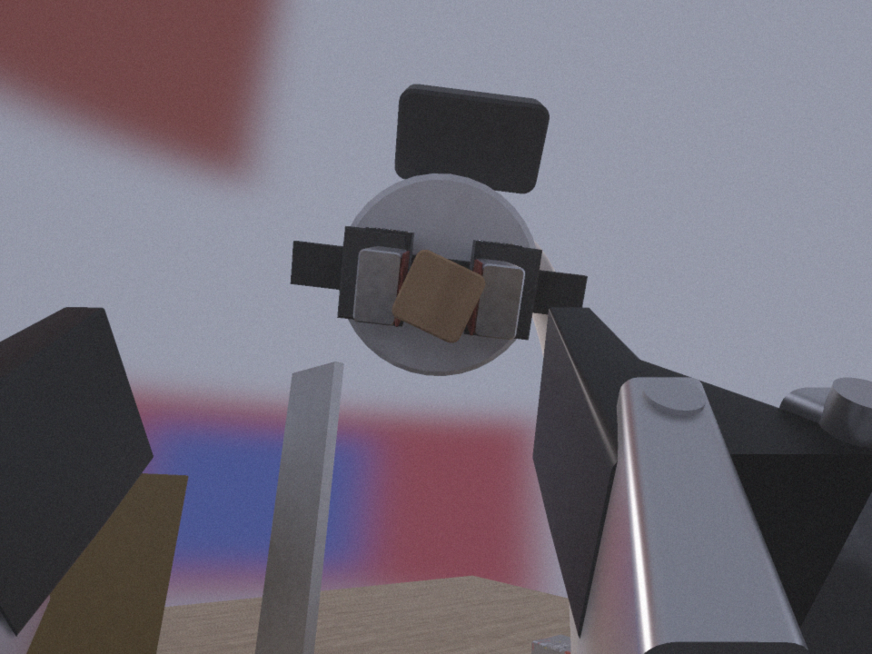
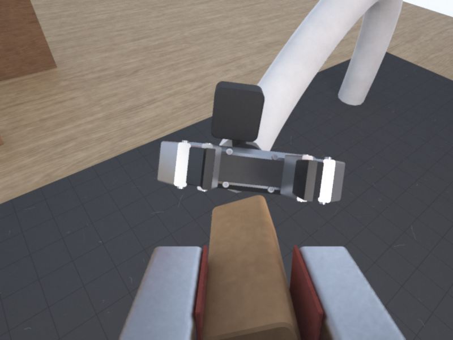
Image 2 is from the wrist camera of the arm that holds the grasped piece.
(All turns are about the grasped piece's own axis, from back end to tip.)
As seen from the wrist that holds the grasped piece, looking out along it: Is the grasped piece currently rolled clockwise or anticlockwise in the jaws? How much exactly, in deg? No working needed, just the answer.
anticlockwise, 19°

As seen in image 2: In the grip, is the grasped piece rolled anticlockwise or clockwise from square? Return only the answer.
anticlockwise

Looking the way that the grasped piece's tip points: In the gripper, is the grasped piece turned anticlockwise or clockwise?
anticlockwise

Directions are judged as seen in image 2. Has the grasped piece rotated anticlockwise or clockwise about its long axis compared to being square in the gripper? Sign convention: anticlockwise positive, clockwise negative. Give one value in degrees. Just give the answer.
19
